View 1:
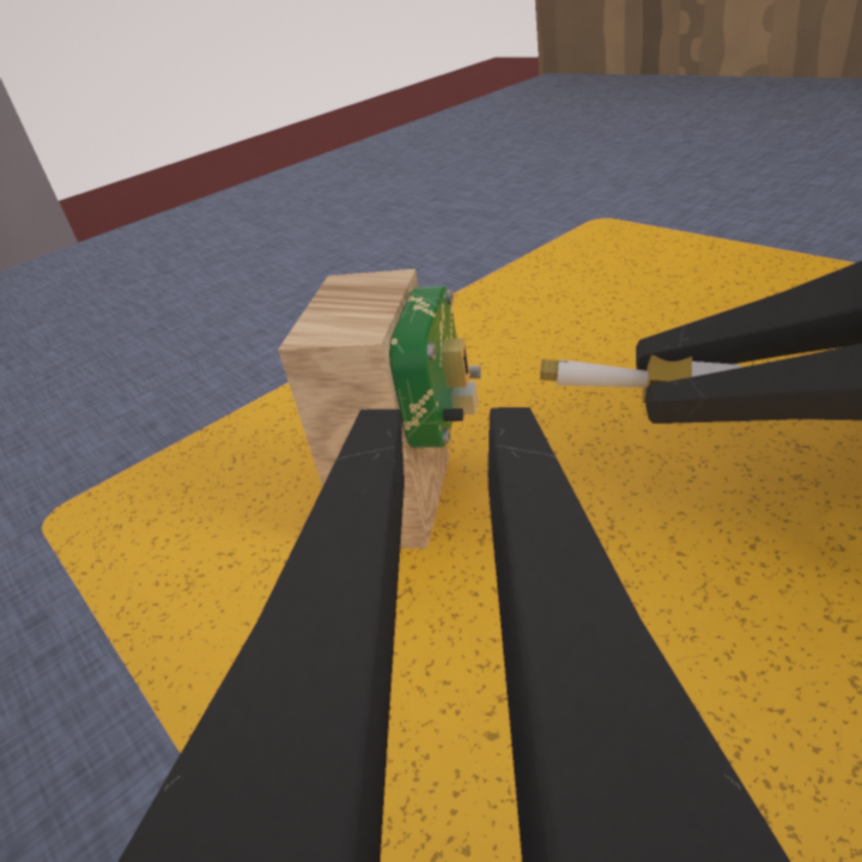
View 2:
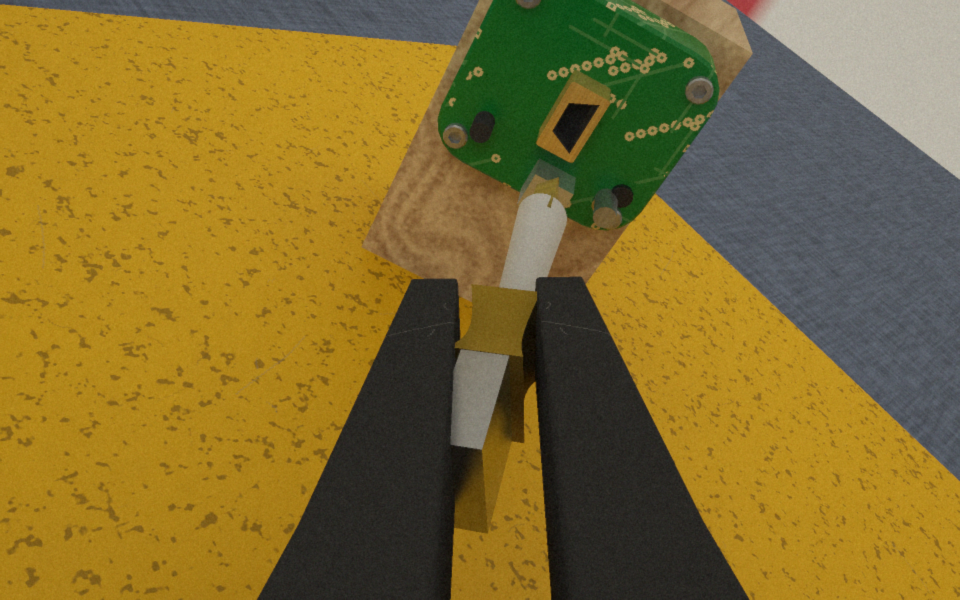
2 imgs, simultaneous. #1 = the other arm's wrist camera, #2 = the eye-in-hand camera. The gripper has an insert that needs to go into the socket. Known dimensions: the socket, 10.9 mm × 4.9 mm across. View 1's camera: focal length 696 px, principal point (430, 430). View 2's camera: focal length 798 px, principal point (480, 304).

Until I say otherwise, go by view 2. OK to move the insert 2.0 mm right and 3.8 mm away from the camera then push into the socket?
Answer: Not yet. That move goes the wrong way. Tilt the insert's tail end 4° right and 7° toward the camera, pivoting on its tip. Twist it 28° clockwise, as seen from its tail end. Move the insert 2.0 mm right and 3.8 mm toward the camera. Then slide it straight in.
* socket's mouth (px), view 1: (465, 362)
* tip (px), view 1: (540, 371)
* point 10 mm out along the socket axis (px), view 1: (494, 361)
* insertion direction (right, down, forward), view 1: [-0.97, 0.02, 0.23]
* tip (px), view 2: (547, 197)
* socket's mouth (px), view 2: (572, 123)
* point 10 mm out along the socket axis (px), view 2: (569, 144)
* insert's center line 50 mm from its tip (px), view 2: (483, 411)
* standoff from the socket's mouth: 25.2 mm
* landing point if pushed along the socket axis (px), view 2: (559, 139)
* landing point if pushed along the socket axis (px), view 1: (467, 374)

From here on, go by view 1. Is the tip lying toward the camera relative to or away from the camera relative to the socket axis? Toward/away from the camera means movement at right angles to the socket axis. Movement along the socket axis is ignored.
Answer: away
